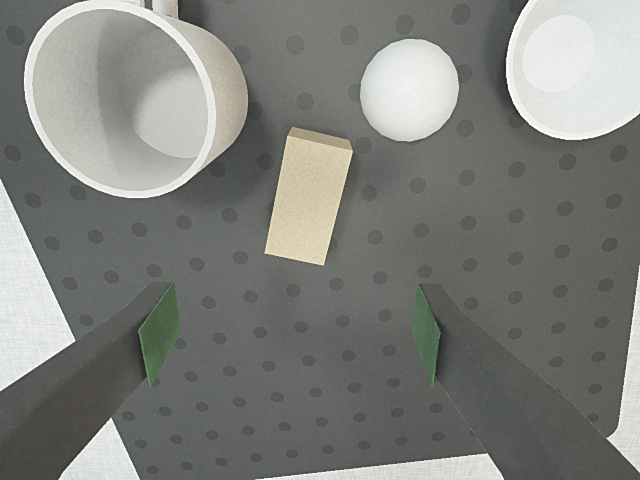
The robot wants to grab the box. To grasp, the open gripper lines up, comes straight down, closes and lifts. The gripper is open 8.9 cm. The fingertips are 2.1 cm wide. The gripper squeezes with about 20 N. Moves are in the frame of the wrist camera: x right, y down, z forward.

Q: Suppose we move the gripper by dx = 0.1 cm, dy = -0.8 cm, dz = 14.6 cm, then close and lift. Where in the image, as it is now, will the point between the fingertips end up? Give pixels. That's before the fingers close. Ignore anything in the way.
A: (309, 263)

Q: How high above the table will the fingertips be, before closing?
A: 0.7 cm

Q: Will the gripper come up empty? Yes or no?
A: Yes

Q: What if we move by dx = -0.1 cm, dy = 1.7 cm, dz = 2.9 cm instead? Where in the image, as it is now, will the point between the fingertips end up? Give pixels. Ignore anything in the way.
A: (298, 334)

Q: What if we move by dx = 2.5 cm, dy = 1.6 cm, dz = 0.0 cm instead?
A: (362, 349)

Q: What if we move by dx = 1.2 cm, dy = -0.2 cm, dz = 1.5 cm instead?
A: (327, 298)

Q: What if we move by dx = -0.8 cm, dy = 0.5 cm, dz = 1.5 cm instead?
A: (277, 313)

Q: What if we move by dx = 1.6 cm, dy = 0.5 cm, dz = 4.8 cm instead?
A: (334, 302)

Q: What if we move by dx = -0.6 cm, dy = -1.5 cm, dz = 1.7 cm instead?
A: (284, 266)

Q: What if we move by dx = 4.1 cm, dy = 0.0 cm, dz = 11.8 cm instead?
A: (368, 278)
